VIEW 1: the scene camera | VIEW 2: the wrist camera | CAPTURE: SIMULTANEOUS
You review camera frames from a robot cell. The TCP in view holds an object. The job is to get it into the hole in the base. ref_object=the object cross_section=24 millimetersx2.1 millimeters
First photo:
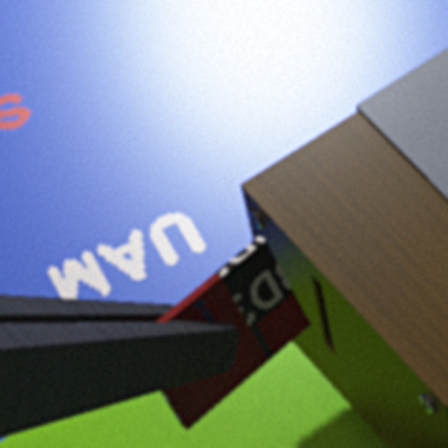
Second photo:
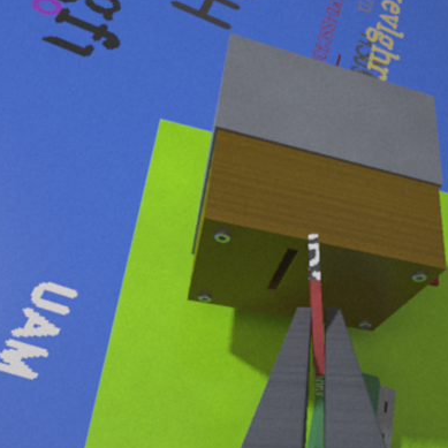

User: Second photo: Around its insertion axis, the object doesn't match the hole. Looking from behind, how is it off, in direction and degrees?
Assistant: Counter-clockwise by 18°
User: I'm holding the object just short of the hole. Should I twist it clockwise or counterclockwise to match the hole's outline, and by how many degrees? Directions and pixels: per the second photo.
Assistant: Clockwise, 18 degrees.
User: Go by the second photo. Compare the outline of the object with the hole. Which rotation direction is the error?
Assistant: Counterclockwise
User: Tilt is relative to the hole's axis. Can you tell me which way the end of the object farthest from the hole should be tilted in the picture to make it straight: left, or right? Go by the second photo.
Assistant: Left
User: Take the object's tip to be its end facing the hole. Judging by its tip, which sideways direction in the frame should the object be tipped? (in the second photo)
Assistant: Right
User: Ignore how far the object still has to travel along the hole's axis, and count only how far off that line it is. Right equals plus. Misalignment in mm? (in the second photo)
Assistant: 8.1 mm
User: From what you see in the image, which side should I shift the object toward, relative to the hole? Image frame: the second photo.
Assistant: The left
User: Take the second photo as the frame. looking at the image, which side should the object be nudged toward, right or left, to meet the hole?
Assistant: left
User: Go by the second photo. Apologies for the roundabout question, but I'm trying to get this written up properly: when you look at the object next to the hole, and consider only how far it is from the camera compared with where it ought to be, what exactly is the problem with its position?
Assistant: It's too close to the camera
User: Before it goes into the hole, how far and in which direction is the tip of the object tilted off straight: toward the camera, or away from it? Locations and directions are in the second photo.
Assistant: 5° toward the camera
